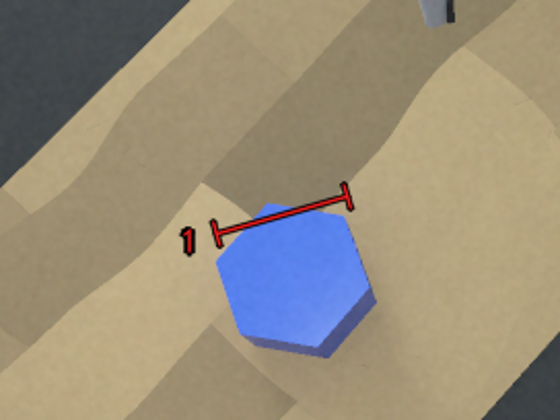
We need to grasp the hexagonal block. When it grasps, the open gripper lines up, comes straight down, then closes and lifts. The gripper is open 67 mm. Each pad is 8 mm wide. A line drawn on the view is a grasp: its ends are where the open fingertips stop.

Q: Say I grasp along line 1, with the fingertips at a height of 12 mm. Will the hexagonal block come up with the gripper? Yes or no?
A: No
